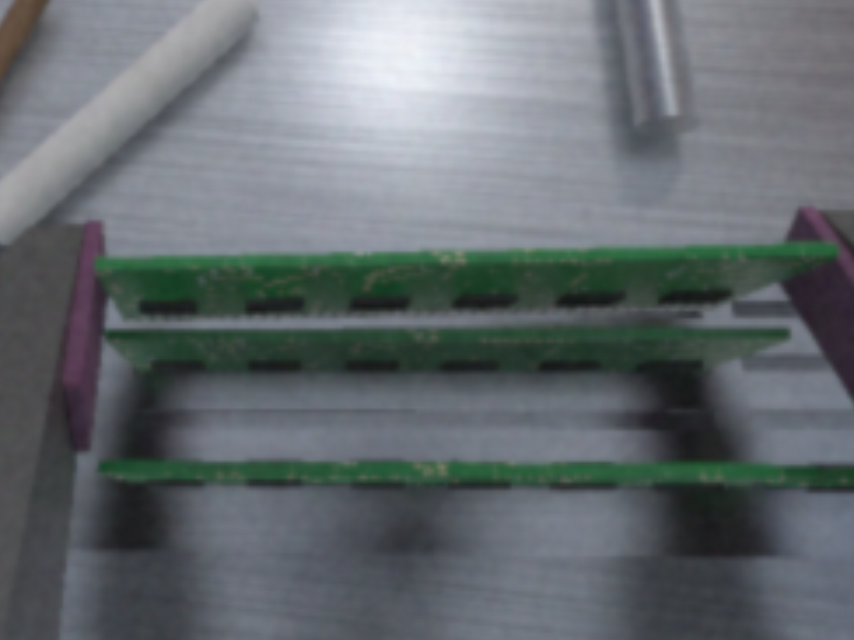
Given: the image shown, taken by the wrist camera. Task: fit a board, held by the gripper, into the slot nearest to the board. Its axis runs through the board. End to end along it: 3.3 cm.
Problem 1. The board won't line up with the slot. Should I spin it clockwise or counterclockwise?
Spin it 2° clockwise.
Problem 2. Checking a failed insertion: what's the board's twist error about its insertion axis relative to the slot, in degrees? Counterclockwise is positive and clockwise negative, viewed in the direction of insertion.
2°
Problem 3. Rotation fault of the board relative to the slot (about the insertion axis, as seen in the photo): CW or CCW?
CCW
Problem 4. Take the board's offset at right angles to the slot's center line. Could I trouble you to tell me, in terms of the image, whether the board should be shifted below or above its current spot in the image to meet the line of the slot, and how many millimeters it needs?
Above, 2 mm
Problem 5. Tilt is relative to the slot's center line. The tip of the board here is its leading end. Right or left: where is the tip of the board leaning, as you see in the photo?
left
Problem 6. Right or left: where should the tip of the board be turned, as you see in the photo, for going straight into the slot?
right
